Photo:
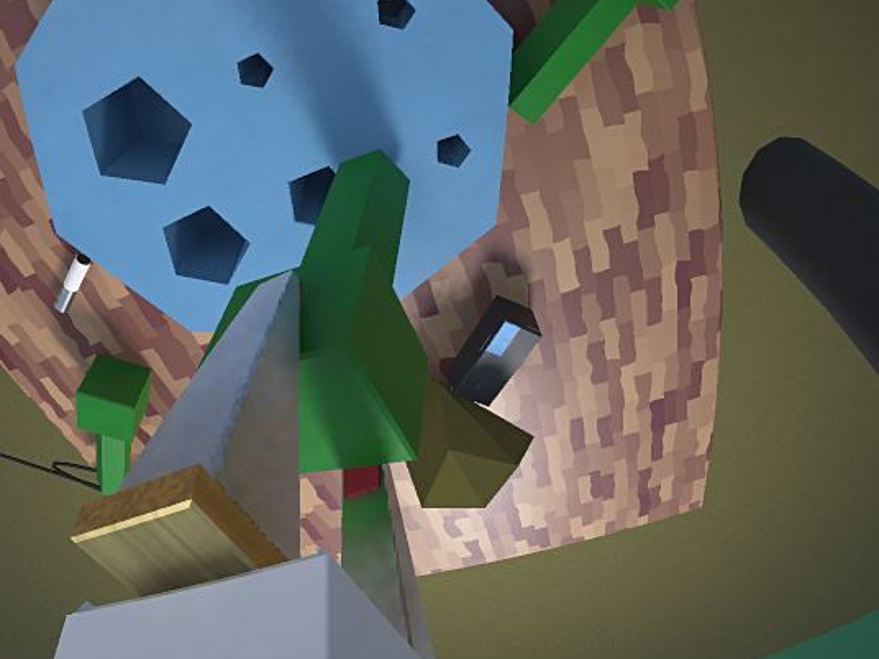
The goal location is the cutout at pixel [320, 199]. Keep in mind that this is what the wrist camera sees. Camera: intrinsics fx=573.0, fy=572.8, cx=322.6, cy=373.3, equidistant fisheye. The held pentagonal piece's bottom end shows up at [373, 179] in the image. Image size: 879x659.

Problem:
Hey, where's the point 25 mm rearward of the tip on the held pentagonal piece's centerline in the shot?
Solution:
[364, 211]
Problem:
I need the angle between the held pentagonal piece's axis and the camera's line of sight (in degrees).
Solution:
29
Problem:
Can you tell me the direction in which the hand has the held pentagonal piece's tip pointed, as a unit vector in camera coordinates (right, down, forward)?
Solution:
[0.20, -0.73, 0.66]
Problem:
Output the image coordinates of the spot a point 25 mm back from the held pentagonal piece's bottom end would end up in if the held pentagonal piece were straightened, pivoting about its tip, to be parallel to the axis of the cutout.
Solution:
[373, 204]
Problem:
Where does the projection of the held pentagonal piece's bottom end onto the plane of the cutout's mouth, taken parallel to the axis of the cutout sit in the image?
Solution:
[373, 175]
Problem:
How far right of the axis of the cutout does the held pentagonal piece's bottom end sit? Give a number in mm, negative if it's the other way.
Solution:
20.0
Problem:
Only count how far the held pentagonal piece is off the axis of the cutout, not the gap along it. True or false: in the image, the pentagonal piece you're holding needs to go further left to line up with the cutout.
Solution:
True
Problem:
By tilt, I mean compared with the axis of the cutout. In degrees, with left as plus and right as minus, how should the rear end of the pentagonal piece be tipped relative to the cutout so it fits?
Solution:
-7°
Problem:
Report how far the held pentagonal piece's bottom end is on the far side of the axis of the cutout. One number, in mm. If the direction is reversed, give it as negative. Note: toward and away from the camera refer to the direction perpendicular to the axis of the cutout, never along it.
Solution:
-12.9
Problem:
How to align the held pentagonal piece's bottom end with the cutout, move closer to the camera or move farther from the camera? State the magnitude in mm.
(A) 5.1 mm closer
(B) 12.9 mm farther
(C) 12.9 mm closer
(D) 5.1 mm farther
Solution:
B
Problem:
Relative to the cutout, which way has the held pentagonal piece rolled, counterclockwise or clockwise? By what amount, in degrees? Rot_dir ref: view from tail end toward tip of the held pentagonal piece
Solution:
2° counterclockwise
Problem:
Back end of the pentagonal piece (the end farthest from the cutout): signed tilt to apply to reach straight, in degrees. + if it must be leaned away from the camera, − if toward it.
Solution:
-8°
